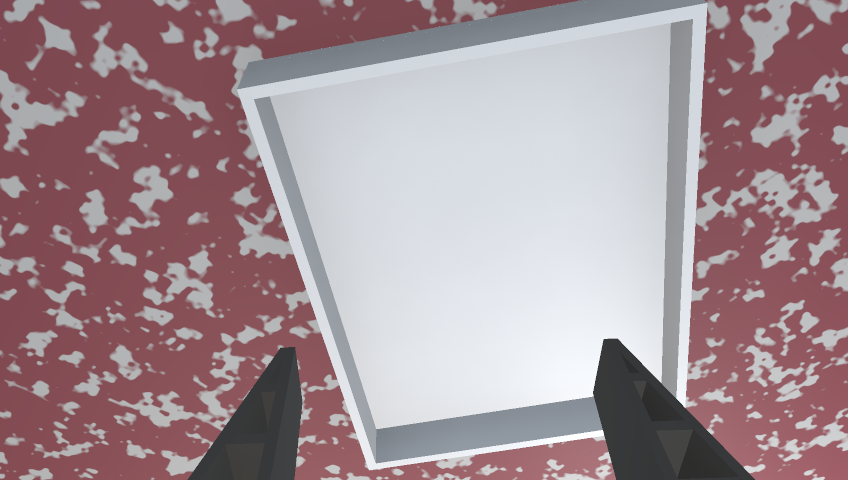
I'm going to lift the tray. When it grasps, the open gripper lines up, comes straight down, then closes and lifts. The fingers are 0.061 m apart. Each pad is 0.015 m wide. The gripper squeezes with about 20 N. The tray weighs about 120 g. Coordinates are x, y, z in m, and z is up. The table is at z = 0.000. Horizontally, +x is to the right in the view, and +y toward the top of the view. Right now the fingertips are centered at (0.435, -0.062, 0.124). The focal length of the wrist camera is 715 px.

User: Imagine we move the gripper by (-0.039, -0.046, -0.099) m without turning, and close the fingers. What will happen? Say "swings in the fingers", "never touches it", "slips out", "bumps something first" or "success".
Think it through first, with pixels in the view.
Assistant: Open fingertips: (228, 267) and (402, 263)
Their height above the table: 0.026 m
Way in: clear.
Between the pads: nothing. They close 0.003 m short of it.
Answer: never touches it
